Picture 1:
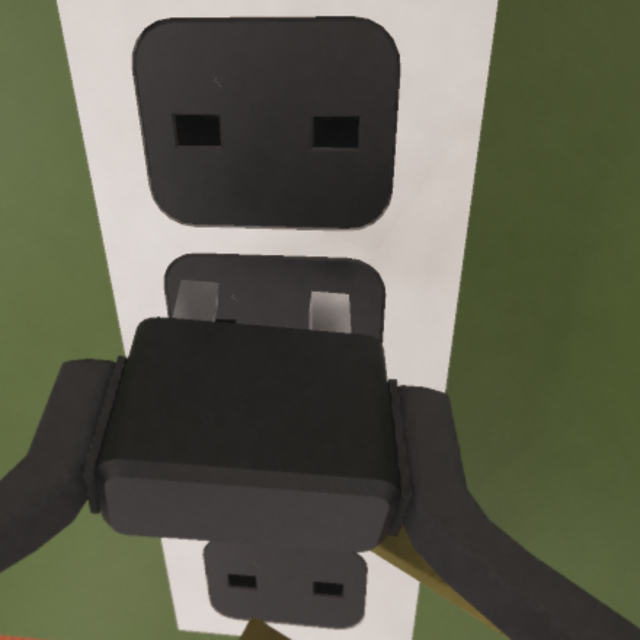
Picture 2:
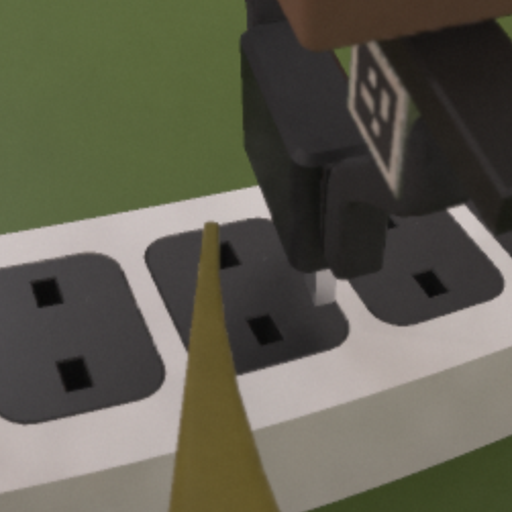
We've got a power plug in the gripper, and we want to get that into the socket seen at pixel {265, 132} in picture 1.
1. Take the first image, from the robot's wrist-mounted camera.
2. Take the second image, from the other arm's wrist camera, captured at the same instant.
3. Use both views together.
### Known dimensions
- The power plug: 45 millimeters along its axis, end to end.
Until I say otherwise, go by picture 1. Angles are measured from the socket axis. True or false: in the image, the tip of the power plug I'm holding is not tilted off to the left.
False

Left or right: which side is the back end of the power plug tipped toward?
Right

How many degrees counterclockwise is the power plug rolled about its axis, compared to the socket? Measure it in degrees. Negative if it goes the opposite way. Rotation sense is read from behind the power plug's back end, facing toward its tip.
-7

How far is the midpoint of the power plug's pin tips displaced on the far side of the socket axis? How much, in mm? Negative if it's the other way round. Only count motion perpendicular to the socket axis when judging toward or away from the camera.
+23.6

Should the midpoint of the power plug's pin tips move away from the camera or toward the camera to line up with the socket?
toward

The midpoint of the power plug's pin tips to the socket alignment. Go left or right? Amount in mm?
9.0 mm left

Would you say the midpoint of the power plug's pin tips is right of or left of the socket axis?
right

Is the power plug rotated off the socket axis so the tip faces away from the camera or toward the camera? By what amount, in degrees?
6° toward

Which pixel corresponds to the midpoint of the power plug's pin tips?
[264, 294]

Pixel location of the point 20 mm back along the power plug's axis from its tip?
[257, 376]

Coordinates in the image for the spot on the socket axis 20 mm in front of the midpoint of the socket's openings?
[243, 177]

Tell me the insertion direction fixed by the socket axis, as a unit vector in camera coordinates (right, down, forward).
[0.13, -0.58, 0.81]

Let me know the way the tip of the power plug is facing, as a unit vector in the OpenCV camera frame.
[0.03, -0.69, 0.73]

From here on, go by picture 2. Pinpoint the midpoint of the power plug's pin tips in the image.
[302, 251]

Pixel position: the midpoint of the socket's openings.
[405, 249]

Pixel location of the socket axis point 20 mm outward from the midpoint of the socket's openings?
[421, 176]

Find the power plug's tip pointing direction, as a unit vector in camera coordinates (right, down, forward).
[0.03, 0.78, 0.62]

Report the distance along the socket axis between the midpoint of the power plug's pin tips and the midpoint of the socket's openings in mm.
6.9 mm

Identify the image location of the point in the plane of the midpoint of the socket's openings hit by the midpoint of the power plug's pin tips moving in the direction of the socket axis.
[299, 276]

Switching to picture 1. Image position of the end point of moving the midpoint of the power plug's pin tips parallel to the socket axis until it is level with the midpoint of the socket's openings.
[270, 275]
